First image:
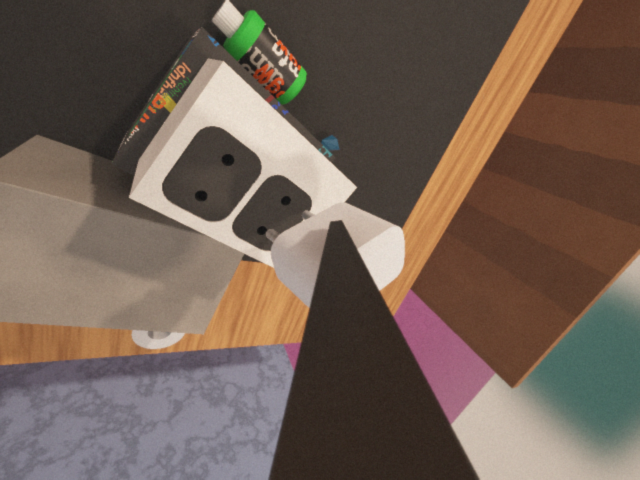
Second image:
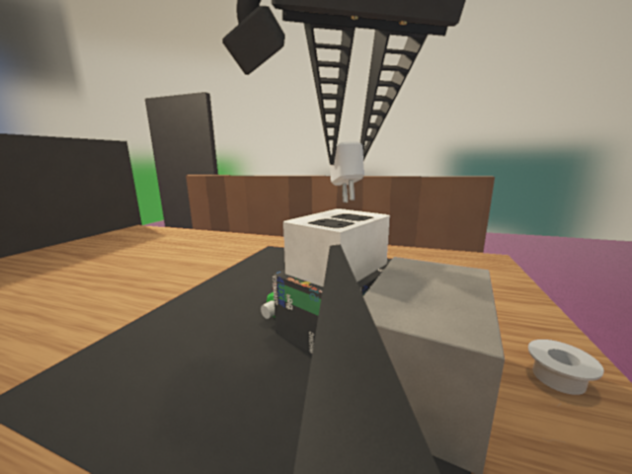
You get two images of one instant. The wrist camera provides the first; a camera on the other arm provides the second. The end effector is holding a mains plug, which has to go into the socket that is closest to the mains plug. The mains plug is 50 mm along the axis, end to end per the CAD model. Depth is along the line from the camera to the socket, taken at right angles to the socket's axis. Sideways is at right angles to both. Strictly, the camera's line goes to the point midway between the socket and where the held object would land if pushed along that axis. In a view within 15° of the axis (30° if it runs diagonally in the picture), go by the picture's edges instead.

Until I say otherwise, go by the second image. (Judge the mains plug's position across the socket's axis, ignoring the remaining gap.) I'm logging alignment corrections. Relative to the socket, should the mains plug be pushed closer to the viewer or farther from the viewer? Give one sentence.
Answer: It should be pushed closer to the viewer.
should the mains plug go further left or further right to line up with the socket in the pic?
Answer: further right
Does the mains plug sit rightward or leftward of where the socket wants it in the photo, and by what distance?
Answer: Leftward, 3.4 mm
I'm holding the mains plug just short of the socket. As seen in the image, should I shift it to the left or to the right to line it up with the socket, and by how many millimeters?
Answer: To the right, 3.4 mm
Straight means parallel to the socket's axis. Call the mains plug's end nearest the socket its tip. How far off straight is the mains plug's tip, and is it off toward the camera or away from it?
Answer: 13°, toward the camera
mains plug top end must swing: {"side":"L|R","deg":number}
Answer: {"side":"R","deg":5}
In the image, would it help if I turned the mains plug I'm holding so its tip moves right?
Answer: No
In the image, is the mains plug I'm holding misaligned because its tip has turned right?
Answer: Yes
